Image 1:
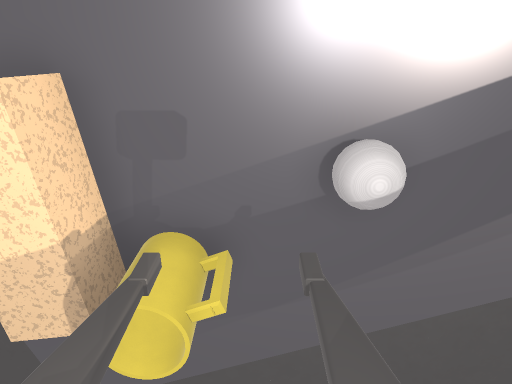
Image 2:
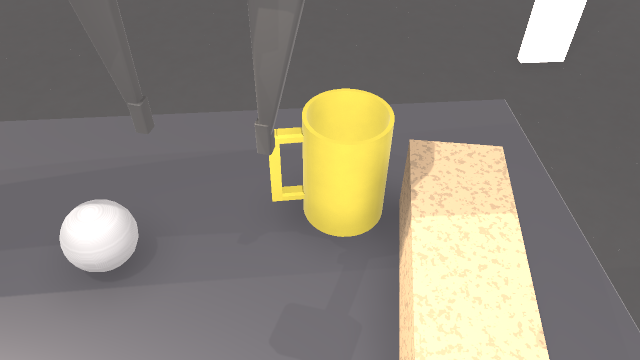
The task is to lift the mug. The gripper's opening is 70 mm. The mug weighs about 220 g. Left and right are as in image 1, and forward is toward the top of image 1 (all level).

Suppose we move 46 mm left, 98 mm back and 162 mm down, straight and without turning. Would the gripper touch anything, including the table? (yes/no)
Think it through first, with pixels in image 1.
Path of the gripper's tip: (230, 260) to (201, 253)
Height above the table: 143 mm to -19 mm
After 116 mm, a finger hits the mug at (157, 274).
Answer: yes

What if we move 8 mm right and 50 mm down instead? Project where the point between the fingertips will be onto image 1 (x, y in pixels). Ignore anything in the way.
(248, 217)

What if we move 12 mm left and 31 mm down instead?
(214, 230)

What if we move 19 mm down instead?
(232, 241)

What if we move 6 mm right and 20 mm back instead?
(242, 291)
